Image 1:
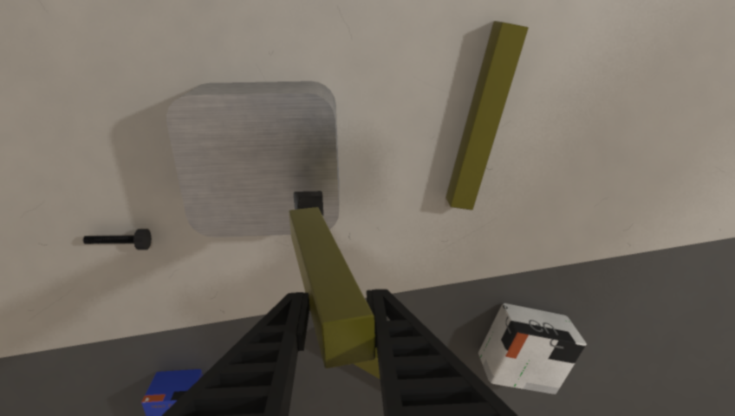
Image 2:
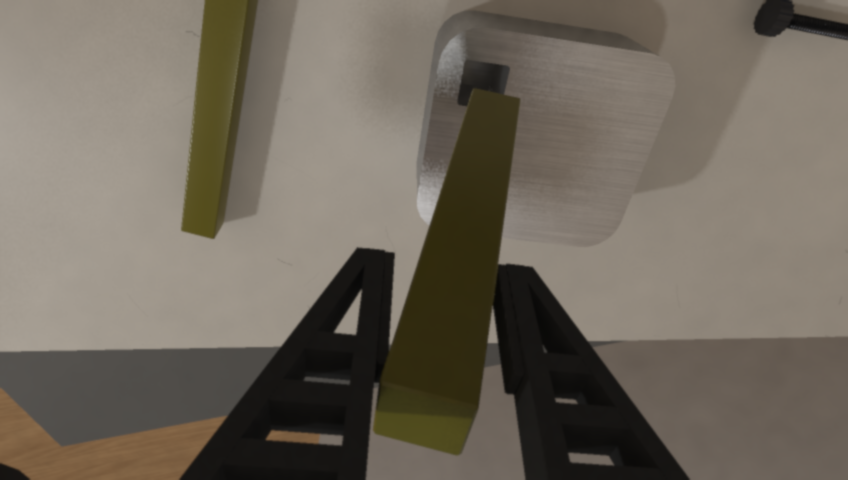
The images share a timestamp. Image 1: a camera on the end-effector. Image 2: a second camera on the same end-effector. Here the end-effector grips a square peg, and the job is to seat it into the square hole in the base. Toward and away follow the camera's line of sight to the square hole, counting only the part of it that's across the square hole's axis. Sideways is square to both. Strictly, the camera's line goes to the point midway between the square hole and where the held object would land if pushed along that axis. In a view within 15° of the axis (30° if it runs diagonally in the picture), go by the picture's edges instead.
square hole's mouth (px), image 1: (308, 204)
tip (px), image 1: (304, 222)
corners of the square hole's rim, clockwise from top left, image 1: (293, 191), (322, 190), (323, 216), (295, 217)
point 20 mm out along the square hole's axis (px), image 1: (305, 223)
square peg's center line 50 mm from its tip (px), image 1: (321, 268)
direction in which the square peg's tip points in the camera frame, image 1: [-0.25, -0.28, 0.93]
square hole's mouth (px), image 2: (483, 85)
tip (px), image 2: (491, 114)
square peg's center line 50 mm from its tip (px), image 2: (467, 222)
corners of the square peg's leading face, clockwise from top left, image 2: (473, 87), (521, 97), (509, 140), (464, 130)
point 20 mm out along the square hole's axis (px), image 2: (491, 106)
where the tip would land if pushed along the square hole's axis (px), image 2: (482, 90)
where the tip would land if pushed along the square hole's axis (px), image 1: (308, 201)
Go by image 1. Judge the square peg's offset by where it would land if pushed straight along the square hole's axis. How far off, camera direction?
1 mm too close to the camera.
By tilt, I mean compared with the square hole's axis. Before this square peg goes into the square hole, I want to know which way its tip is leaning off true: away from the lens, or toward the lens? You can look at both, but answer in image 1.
Away from the lens
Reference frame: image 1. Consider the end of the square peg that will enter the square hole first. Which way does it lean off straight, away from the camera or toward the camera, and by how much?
Away from the camera, 11°
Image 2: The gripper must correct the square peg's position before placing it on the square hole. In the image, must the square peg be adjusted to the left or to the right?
To the right
